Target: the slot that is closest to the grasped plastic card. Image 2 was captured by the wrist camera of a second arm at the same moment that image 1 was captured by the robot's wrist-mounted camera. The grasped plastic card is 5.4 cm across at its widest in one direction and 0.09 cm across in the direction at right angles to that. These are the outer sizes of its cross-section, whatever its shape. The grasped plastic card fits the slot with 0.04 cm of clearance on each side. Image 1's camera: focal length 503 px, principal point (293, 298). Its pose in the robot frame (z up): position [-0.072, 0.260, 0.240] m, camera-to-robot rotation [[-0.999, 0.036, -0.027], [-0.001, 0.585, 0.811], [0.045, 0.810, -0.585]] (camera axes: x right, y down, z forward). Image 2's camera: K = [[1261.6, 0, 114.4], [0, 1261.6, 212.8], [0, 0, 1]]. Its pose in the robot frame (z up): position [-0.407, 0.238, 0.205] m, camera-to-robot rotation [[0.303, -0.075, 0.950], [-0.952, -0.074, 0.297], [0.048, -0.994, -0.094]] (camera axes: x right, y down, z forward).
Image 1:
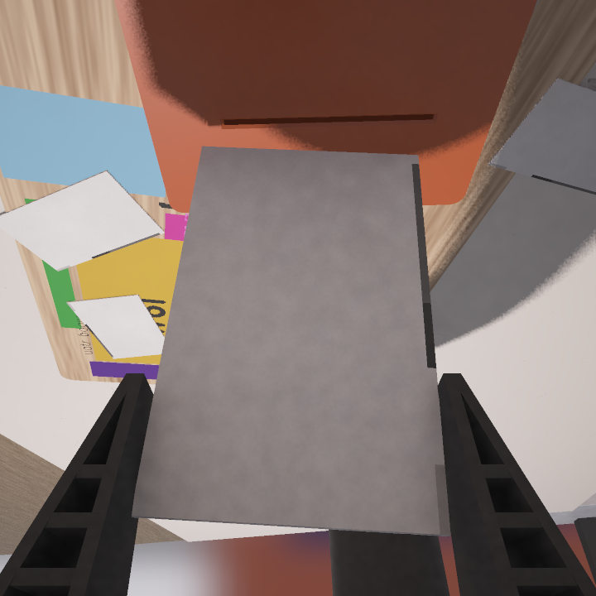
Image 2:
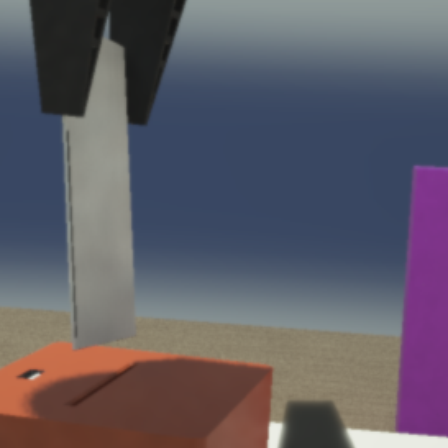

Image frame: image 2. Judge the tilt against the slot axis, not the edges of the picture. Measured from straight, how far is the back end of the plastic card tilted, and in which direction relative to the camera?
8°, away from the camera

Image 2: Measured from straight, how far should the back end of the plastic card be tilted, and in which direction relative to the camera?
8°, toward the camera

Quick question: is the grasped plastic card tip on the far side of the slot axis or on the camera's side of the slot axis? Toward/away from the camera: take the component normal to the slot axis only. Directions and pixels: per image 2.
Far side

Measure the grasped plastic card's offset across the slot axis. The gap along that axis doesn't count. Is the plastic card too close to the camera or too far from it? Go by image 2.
Too far

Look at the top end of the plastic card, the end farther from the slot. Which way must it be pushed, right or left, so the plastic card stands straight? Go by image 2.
Right

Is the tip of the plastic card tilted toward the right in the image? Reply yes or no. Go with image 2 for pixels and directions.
yes

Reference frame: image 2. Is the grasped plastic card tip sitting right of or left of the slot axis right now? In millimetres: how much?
0.2 mm right
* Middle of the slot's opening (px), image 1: (329, 121)
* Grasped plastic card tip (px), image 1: (309, 151)
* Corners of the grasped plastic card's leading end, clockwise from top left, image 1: (207, 145), (412, 154), (411, 156), (208, 148)
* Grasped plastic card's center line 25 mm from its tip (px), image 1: (305, 232)
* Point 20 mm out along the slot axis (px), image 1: (336, 172)
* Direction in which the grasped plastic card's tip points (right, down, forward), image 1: [0.06, -0.88, 0.48]
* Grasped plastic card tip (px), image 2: (106, 342)
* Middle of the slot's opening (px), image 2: (104, 382)
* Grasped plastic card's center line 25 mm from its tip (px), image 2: (102, 251)
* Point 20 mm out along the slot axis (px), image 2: (107, 309)
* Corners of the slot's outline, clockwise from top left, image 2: (67, 404), (129, 363), (135, 364), (74, 404)
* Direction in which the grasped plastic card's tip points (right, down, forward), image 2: [0.04, 1.00, -0.04]
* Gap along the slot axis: 9.8 mm
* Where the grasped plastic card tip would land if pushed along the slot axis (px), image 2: (104, 377)
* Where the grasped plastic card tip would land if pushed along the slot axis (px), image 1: (307, 127)

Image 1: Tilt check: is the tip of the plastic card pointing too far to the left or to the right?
right
